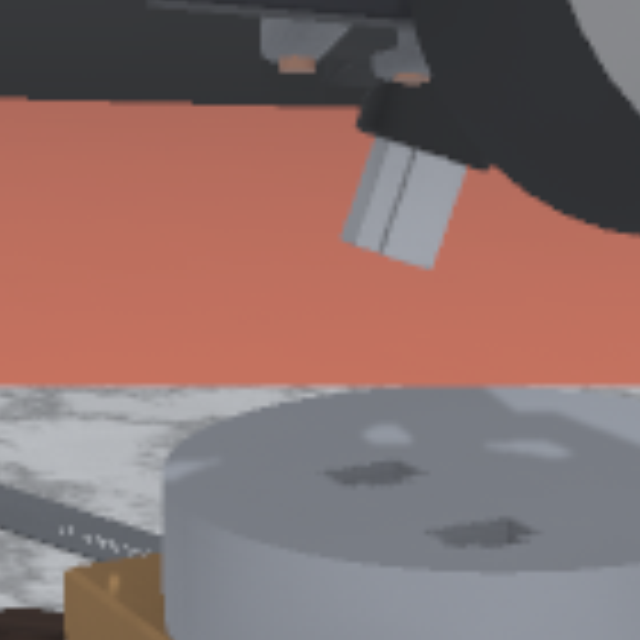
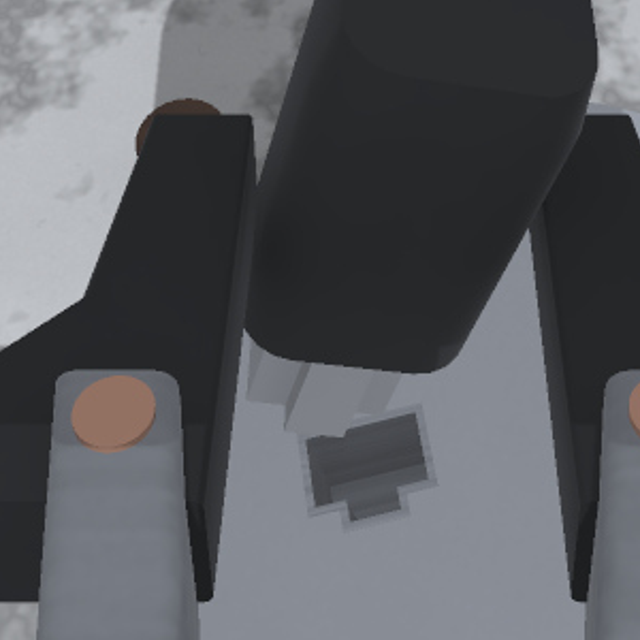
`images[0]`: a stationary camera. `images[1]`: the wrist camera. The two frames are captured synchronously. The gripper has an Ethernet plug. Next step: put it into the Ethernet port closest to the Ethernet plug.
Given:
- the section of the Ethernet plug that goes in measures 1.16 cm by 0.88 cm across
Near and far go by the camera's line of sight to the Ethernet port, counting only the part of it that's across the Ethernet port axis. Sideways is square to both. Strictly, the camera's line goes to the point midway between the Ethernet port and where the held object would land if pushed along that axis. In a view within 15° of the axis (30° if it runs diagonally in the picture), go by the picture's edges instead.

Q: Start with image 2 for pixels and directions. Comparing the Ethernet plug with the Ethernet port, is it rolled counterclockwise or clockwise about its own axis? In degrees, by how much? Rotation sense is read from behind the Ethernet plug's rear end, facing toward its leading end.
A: 11° clockwise
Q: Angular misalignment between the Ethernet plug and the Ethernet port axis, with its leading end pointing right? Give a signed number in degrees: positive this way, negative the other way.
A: -21
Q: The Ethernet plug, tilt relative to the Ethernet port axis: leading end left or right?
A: Left
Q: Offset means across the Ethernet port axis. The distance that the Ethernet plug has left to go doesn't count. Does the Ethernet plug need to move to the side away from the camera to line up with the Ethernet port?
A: Yes
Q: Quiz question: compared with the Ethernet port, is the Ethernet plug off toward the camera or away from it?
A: Toward it
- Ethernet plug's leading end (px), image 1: [385, 255]
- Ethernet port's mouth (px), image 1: [371, 473]
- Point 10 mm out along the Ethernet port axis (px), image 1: [371, 404]
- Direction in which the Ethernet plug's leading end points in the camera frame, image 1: [-0.31, 0.94, 0.11]
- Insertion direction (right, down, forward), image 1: [0.03, 0.96, 0.26]
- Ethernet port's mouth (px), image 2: [366, 459]
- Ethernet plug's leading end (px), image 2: [315, 371]
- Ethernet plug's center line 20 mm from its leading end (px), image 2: [366, 250]
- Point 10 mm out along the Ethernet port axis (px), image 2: [350, 424]
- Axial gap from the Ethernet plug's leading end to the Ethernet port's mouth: 32.2 mm
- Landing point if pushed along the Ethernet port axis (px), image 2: [372, 495]
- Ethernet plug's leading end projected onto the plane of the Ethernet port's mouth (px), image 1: [384, 479]
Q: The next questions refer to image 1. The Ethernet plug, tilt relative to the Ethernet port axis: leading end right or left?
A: Left
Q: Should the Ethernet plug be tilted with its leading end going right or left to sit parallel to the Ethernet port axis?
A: Right
